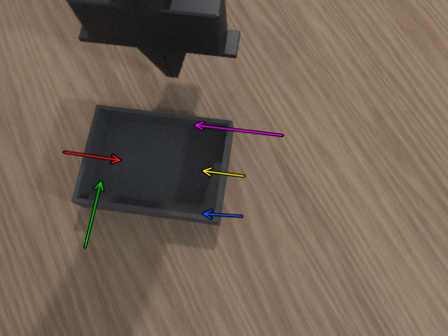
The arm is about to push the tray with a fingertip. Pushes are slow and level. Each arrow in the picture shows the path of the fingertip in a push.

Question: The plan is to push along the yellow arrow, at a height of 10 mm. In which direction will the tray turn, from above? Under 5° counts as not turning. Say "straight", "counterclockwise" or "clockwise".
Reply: straight
